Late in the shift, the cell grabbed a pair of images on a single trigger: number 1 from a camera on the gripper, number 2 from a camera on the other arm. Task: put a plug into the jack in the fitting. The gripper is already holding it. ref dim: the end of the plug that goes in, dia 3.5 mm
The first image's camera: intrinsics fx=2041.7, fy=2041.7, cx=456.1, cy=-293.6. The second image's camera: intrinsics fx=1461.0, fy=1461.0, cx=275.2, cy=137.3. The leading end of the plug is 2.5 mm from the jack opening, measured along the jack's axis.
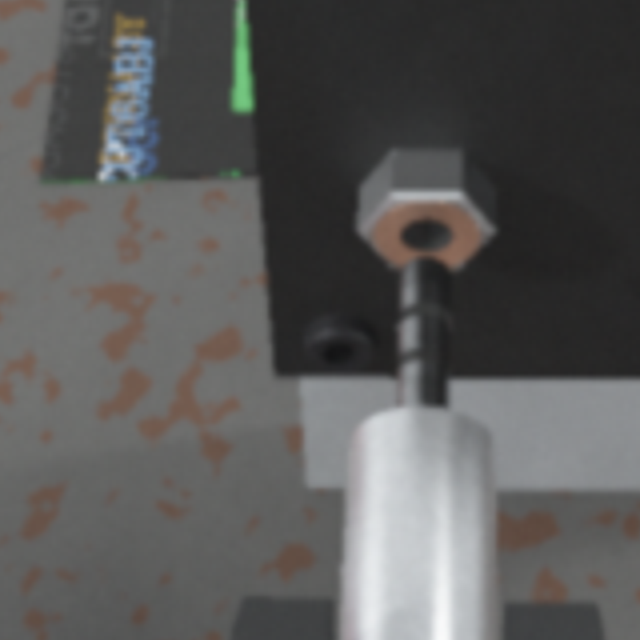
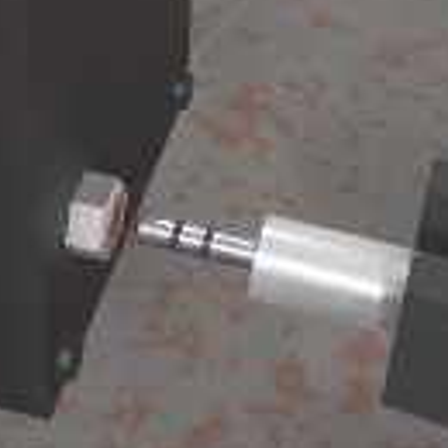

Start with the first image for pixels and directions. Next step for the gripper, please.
It's lined up and straight, so slide it straight in.
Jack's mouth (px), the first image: [426, 235]
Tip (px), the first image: [426, 265]
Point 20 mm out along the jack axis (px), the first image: [421, 492]
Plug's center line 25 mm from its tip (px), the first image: [419, 614]
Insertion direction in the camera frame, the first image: [0.01, -0.60, 0.80]
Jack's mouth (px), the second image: [115, 220]
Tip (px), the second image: [137, 226]
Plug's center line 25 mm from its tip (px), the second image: [356, 280]
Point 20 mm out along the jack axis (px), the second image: [290, 259]
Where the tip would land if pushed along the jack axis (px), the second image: [115, 221]
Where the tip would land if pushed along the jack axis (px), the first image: [426, 236]
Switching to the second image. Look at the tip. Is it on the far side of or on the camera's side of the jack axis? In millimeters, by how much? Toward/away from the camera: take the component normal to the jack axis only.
Far side, 0.1 mm
